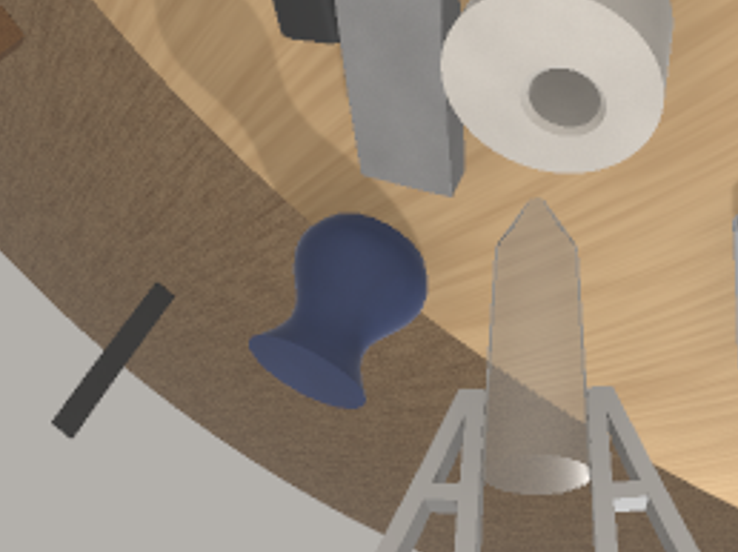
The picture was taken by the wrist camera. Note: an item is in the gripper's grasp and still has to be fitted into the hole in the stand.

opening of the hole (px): (562, 102)
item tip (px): (536, 204)
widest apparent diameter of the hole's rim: 74 px
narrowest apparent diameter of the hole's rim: 57 px
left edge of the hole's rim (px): (527, 90)
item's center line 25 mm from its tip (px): (536, 279)
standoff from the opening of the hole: 32 mm
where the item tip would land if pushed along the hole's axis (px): (563, 124)
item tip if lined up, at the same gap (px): (535, 182)
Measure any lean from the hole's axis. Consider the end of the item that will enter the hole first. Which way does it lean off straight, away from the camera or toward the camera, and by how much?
Away from the camera, 7°
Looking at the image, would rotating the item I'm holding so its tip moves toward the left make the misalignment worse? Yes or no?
Yes
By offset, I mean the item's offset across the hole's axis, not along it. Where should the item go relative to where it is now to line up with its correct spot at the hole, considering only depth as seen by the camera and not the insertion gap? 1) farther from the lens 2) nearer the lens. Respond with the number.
2
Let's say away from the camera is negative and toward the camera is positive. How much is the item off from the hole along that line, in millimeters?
-8 mm
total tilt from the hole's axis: 14°
